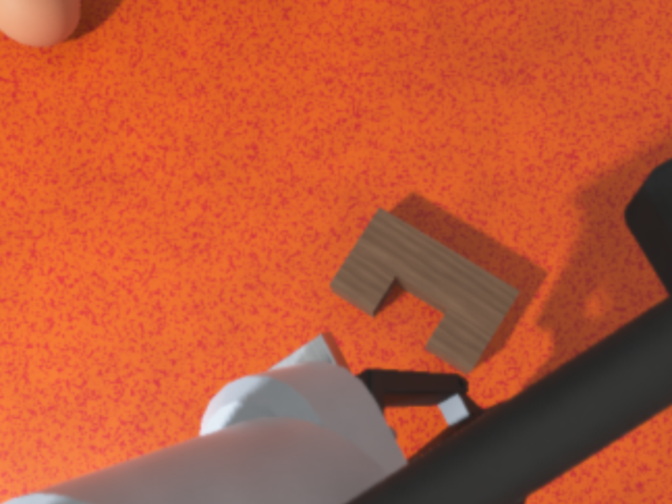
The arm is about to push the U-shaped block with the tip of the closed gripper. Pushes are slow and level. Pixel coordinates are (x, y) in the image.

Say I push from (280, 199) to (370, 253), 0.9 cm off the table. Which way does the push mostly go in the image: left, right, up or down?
right

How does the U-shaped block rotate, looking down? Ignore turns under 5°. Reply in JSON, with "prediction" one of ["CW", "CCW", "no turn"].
{"prediction": "no turn"}
